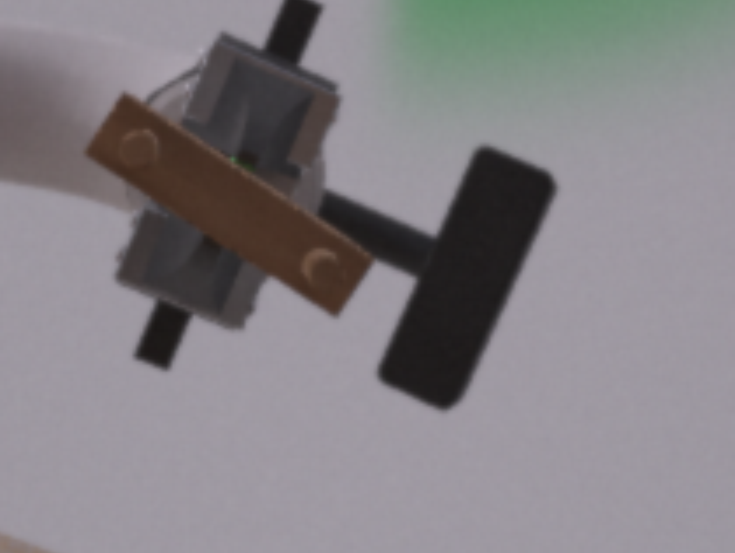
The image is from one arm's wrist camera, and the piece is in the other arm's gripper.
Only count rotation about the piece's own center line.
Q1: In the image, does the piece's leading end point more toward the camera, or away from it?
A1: toward
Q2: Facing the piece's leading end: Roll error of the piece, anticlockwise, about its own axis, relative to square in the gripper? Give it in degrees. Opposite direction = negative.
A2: -10
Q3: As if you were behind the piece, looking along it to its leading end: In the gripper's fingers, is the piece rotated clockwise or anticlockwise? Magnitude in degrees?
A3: anticlockwise, 10°
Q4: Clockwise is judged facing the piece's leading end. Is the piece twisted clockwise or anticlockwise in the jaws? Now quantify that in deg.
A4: clockwise, 10°
